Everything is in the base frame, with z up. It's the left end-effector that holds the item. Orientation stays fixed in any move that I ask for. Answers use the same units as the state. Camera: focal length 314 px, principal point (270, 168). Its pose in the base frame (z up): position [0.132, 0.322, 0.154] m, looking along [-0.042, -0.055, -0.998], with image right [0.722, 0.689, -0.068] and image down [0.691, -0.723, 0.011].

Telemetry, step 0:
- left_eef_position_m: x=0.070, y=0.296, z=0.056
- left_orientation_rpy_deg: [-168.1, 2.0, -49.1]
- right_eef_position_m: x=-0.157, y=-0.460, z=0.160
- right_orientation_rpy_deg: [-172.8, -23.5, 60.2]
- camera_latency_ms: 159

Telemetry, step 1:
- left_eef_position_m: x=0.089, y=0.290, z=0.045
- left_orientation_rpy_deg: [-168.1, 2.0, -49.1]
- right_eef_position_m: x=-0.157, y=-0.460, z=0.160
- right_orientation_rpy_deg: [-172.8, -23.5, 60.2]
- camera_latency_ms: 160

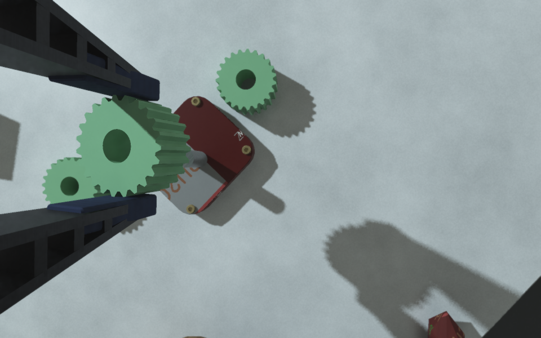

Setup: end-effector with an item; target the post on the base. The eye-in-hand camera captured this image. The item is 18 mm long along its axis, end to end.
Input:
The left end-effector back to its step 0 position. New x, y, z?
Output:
x=0.070, y=0.296, z=0.056
